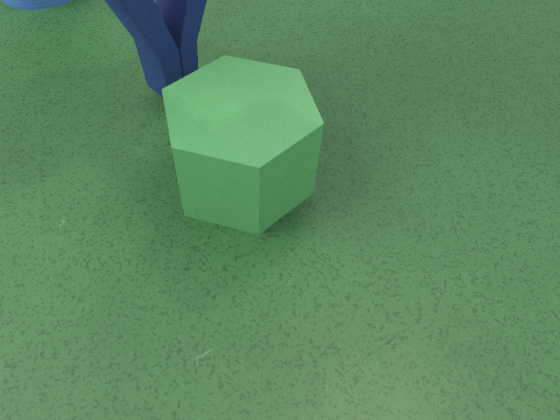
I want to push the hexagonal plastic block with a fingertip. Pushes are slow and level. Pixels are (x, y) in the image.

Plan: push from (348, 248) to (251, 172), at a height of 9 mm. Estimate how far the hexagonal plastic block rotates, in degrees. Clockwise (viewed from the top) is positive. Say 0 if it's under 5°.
0

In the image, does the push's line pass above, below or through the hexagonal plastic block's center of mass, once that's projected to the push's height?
Through it
